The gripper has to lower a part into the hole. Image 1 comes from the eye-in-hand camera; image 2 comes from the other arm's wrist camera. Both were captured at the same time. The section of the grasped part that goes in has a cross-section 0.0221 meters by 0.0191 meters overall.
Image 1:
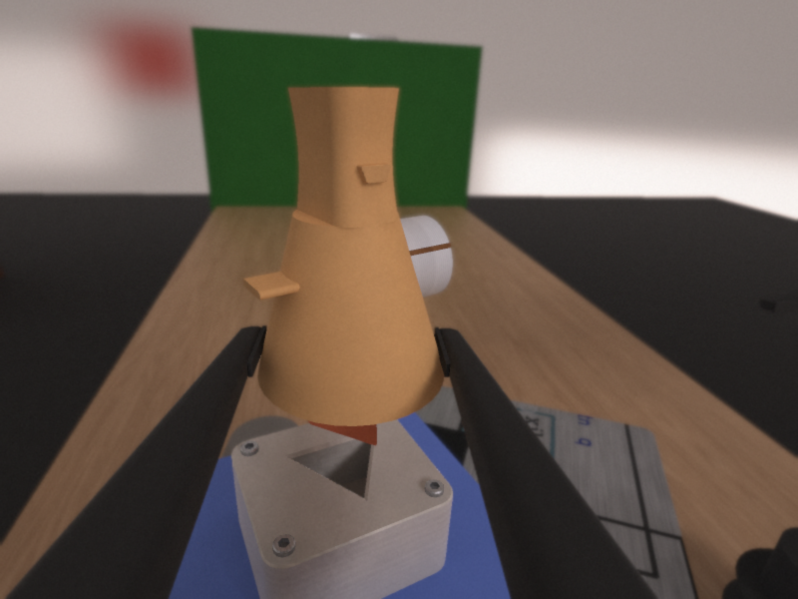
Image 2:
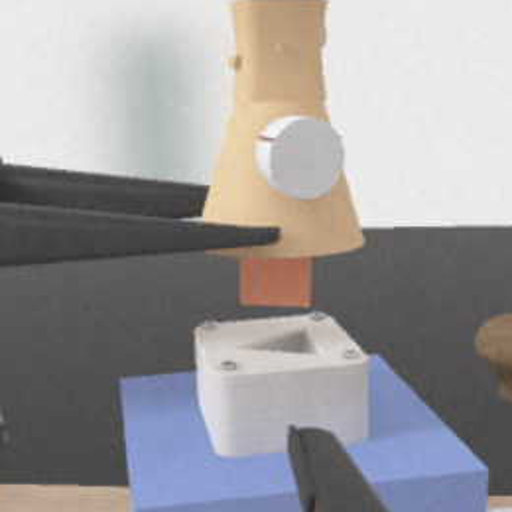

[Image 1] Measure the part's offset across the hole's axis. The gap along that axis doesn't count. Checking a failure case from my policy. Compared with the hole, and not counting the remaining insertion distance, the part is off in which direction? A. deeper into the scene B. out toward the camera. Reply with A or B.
B

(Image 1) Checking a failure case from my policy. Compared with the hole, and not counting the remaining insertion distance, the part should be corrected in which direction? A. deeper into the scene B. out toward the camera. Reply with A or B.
A

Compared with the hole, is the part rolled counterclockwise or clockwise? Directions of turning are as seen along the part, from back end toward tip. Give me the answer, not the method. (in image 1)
Counterclockwise

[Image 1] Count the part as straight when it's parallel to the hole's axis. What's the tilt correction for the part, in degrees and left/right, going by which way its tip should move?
2° left

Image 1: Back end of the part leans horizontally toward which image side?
Left
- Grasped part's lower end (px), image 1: [353, 422]
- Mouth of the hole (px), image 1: [342, 459]
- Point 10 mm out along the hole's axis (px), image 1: [342, 432]
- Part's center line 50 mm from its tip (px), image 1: [347, 255]
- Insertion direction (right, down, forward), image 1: [-0.04, 0.92, 0.40]
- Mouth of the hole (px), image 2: [288, 343]
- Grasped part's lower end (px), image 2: [279, 300]
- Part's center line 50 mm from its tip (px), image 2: [278, 137]
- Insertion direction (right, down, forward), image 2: [0.04, 0.94, 0.34]
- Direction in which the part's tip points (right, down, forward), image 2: [0.02, 0.95, 0.31]
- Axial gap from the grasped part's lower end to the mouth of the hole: 15.0 mm
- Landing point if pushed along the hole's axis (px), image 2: [280, 346]
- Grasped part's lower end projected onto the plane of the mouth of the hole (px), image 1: [352, 463]
